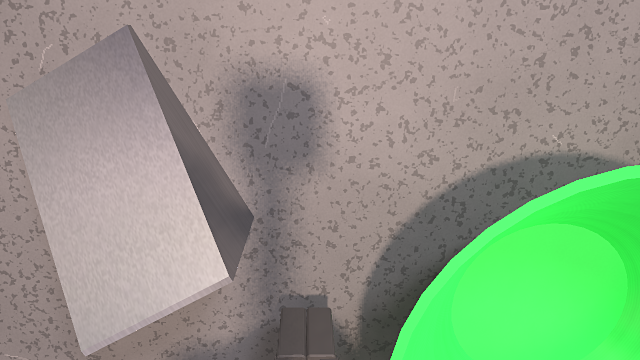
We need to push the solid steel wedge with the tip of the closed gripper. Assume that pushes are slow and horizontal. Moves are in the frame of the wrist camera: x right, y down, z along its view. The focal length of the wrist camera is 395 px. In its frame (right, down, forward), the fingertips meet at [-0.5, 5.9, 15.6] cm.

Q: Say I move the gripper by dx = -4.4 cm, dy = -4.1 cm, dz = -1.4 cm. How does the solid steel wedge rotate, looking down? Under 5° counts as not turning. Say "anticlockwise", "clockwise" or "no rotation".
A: no rotation

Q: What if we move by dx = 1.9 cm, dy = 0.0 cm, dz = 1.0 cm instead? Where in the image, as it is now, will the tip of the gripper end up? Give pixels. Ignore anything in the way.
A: [351, 321]

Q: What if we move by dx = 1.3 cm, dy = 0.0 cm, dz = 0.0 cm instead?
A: [338, 330]

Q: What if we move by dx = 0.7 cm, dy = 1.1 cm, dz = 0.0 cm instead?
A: [325, 357]
